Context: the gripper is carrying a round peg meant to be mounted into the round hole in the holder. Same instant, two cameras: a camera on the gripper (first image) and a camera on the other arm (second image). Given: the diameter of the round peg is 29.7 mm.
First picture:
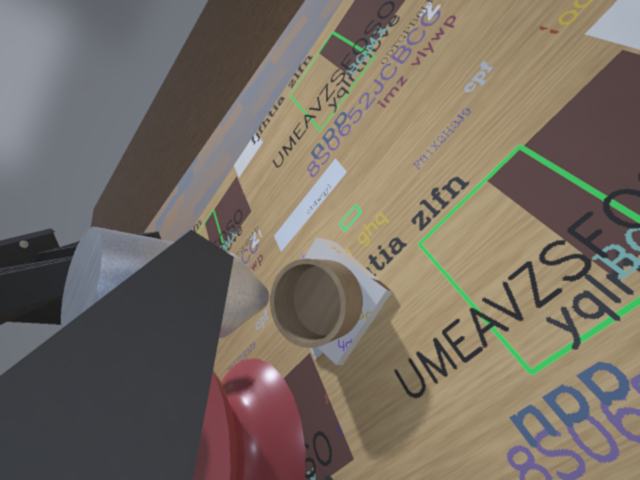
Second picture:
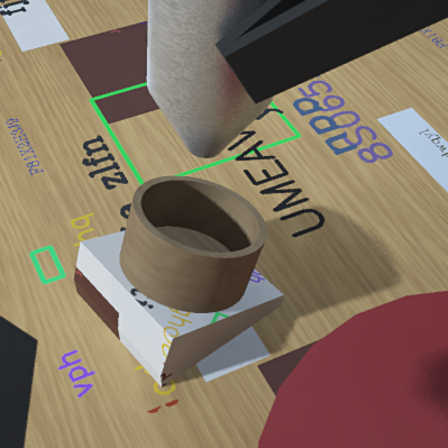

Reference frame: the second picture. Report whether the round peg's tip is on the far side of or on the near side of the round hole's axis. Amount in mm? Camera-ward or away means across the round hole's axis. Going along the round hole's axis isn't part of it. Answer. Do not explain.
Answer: Near side, 6 mm
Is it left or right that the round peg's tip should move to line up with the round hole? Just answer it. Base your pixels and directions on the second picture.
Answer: Right
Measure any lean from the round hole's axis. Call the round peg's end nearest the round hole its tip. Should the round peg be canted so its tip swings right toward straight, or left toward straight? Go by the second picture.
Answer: Left
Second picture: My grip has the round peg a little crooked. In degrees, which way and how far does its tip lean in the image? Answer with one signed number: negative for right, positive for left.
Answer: -8°
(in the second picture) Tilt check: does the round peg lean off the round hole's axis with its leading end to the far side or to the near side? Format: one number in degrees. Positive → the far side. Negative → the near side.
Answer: +12
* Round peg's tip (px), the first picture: (261, 297)
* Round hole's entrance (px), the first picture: (305, 302)
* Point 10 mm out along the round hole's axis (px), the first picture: (293, 304)
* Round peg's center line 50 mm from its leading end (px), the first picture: (121, 286)
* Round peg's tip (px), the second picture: (204, 146)
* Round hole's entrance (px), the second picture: (201, 214)
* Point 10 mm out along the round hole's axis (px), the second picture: (210, 183)
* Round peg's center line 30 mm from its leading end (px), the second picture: (215, 35)
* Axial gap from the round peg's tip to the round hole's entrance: 23 mm
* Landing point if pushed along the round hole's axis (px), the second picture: (182, 220)
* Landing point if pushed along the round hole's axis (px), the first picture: (293, 293)
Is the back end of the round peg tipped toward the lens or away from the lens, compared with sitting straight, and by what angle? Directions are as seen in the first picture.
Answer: Away from the lens, 11°
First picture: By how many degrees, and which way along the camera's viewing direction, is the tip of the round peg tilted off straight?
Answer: 11° toward the camera
